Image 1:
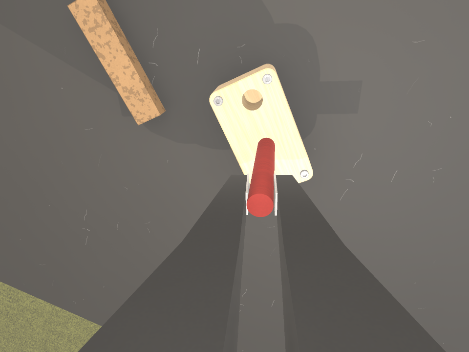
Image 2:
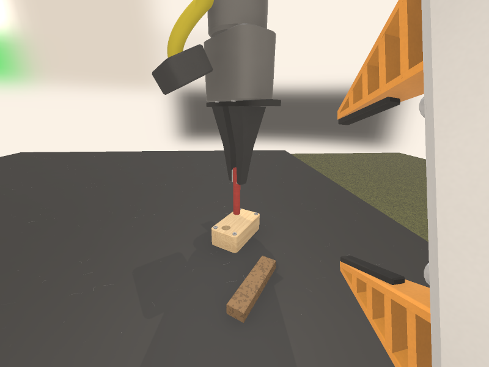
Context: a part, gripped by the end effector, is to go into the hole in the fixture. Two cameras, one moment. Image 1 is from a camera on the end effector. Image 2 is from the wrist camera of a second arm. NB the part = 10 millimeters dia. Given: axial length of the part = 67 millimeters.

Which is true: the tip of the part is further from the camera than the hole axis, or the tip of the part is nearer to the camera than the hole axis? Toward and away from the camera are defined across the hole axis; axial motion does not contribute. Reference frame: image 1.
Further
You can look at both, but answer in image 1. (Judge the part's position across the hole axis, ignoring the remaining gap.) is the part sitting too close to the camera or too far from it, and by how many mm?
too far from the camera, 23.2 mm
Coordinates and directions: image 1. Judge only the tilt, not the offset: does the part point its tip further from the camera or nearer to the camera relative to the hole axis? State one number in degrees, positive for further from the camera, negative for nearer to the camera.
1
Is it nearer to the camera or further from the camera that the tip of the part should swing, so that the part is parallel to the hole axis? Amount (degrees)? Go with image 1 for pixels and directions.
1° nearer
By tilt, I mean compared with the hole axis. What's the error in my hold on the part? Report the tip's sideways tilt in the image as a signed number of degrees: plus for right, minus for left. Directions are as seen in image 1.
2°
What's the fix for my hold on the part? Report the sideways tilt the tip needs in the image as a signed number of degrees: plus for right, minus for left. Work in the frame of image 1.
-2°
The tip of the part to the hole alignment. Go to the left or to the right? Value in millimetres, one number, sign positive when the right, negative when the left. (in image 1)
-10.0
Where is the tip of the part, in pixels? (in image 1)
(266, 146)
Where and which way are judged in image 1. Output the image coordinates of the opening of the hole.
(252, 100)
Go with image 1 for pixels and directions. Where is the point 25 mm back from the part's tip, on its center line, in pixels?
(264, 162)
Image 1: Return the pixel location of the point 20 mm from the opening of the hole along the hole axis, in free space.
(250, 108)
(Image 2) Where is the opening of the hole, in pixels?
(226, 227)
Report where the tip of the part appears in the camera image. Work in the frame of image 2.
(236, 213)
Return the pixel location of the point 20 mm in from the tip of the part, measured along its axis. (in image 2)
(236, 200)
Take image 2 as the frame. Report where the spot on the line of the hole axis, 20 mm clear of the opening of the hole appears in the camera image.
(225, 214)
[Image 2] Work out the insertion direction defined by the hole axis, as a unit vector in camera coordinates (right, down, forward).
[-0.01, 0.94, 0.34]
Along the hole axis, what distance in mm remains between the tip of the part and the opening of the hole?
11.0 mm
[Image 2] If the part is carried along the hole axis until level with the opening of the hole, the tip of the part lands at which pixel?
(236, 220)
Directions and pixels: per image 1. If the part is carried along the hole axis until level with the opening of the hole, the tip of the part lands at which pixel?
(266, 139)
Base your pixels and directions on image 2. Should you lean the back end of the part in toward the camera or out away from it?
away
